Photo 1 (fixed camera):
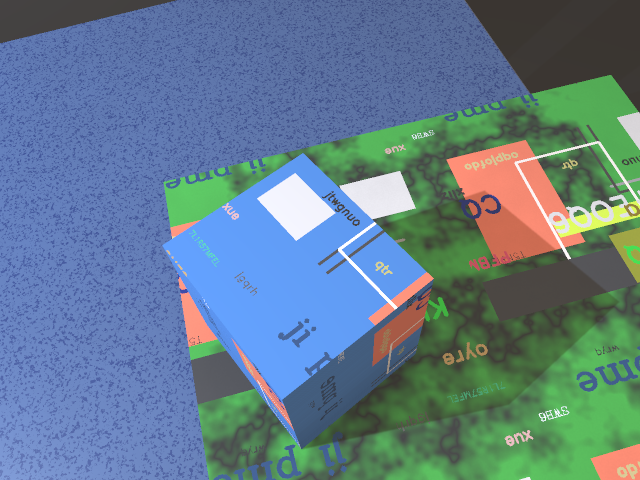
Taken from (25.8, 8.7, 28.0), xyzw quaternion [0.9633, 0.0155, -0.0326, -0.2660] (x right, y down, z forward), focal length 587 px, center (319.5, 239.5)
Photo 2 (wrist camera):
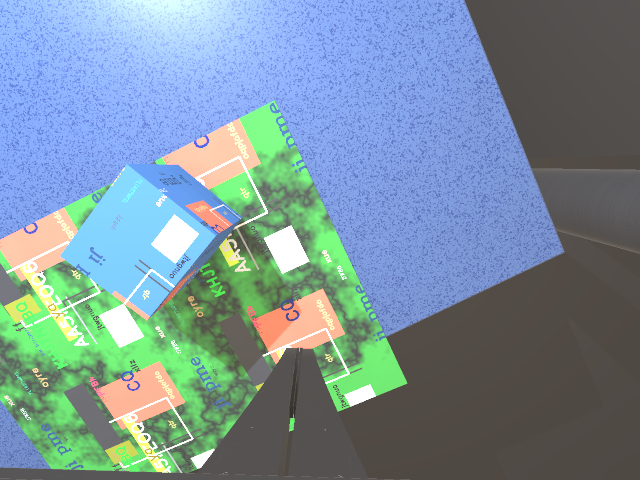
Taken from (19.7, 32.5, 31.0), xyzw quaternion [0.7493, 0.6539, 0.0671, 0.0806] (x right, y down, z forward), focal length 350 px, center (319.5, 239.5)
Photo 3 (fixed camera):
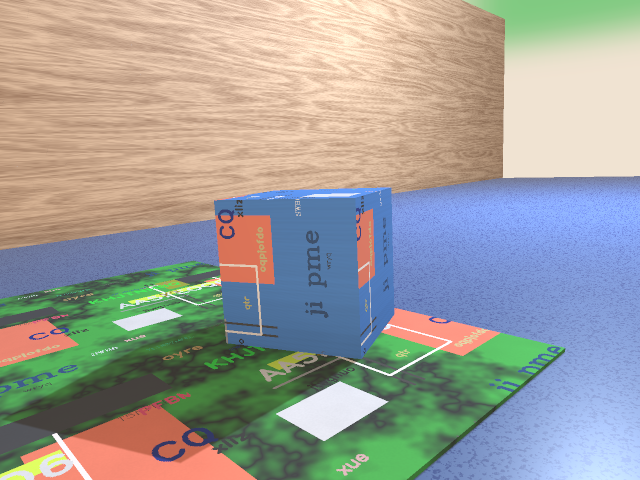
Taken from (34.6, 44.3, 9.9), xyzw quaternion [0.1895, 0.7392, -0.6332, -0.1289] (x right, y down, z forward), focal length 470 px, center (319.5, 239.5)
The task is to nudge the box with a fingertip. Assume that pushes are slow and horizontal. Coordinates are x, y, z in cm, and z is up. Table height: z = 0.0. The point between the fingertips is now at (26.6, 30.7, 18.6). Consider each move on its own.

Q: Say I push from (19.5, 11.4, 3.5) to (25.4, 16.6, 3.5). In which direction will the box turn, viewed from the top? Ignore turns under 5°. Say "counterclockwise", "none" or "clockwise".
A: counterclockwise

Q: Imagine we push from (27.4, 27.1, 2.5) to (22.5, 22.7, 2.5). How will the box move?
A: It slides, and turns counterclockwise by about 25° (seen from above).

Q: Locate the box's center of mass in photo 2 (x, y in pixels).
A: (164, 234)
